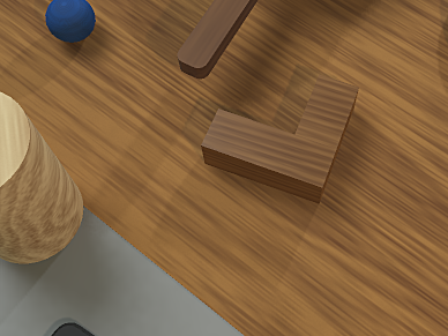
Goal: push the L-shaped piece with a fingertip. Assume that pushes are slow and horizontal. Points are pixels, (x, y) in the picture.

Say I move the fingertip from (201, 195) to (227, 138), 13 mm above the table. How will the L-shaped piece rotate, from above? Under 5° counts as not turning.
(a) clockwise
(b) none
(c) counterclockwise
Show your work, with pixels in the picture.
In the picture, it goes mostly up.
The center of mass is at (290, 142).
The push's line passes left of the center of mass.
Pushing up, left of the center of mass, turns it clockwise.
Answer: a
